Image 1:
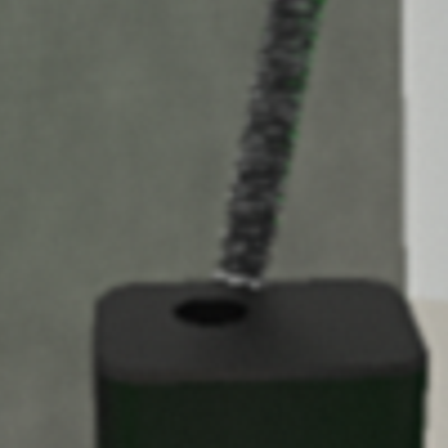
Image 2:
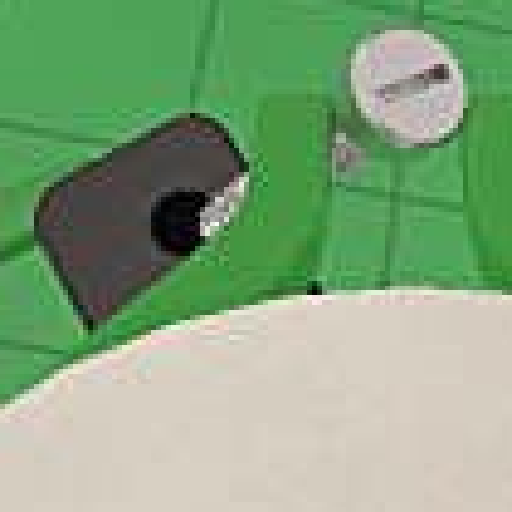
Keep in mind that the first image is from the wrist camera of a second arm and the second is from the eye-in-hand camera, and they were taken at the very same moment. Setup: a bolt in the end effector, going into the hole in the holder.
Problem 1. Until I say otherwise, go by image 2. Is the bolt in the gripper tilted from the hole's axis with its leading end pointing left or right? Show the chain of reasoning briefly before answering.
Leading end at (225, 226)
30 mm back along its center line: (355, 128)
If it were straight, that would be at (199, 119)
The difference has a component of 149.3 px right
At about 11.21 px/mm, that's 149.3 / 11.21 = 13.3 mm
Its tail end leans asin(13.3 / 30) = 26° that way, so its leading end points left
Answer: left
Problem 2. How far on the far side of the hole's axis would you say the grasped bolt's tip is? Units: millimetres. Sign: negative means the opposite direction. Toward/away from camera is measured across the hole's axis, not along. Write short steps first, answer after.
Image 2: leading end at (225, 226), hole at (184, 222)
Image 1: leading end at (239, 284), hole at (210, 311)
Let g be the gap along the axis, d the offset away from image 2's camera, and s the offset to the right in image 2
s ≈ 3.9 mm
In image 2 it looks -1.7 mm out along the axis: 0.33 g + 0.94 d - 0.03 s = -1.7
In image 1 it looks 2.6 mm out along the axis: 0.92 g + 0.07 d + 0.38 s = 2.6
Solving: g = 1.4 mm, d = -2.2 mm
Answer: -2.2
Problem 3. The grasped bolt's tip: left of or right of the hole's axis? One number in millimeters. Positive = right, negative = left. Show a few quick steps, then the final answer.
Leading end at (225, 226), hole at (184, 222)
Gap along the axis ≈ 1.4 mm
Pushed straight in, it lands at (226, 230)
Its miss has a component of 38.2 px right
Scale that way ≈ 9.71 px/mm
Offset = 38.2 / 9.71 = 3.9 mm
Answer: 3.9
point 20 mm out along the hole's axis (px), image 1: (209, 108)
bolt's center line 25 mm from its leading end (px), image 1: (289, 34)
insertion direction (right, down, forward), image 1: [-0.02, 0.90, 0.44]
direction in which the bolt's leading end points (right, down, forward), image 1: [-0.20, 0.98, 0.01]
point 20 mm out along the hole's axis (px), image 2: (163, 155)
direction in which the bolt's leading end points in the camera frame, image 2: [-0.50, 0.40, 0.77]
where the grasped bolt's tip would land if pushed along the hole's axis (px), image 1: (239, 297)
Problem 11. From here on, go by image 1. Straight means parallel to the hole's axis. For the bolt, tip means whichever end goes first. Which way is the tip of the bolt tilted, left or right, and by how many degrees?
Left, 11 degrees
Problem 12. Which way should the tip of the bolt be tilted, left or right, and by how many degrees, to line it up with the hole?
Right, 11 degrees
